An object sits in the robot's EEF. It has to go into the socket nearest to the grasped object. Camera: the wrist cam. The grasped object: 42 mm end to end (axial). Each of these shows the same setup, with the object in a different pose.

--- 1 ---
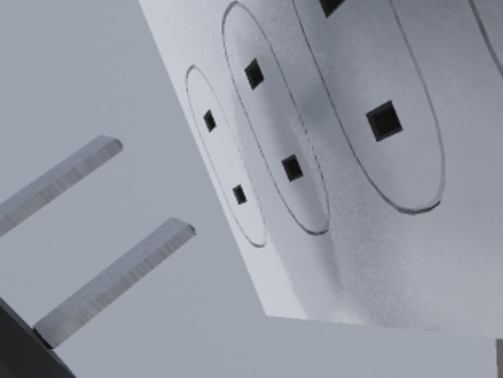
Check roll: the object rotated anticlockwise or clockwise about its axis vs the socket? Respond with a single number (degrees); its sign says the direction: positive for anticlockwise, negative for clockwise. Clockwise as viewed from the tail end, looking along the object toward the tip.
-16.2
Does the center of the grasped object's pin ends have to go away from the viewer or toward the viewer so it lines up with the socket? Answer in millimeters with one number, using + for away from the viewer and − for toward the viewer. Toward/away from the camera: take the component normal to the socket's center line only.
+2
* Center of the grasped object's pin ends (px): (150, 182)
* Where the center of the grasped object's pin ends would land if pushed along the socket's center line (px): (281, 134)
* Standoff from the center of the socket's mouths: 15 mm

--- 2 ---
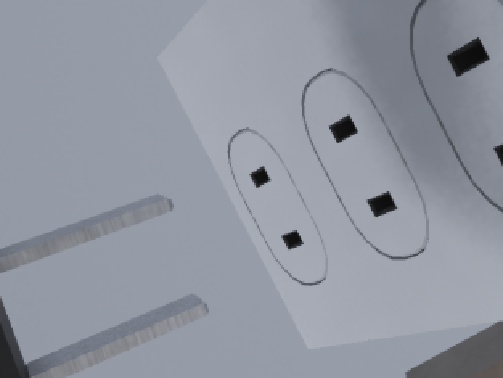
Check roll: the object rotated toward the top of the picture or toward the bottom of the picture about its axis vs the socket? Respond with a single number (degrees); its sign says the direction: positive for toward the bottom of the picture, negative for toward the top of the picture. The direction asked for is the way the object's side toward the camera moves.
+12.4
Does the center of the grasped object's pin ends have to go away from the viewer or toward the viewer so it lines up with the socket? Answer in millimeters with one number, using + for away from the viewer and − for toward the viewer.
+13
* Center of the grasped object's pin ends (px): (185, 252)
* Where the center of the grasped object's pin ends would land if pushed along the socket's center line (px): (398, 144)
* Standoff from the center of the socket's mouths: 30 mm

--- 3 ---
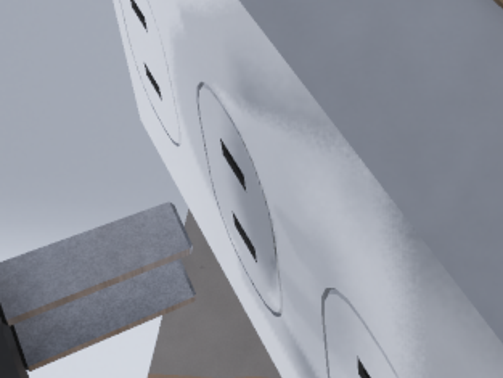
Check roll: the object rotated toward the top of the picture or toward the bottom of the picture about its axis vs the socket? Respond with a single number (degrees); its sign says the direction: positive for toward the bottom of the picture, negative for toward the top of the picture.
+17.5
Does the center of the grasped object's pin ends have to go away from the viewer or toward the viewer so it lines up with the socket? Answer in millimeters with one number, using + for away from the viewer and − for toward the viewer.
+4
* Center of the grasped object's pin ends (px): (185, 252)
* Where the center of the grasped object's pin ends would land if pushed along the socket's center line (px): (254, 225)
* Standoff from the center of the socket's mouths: 8 mm
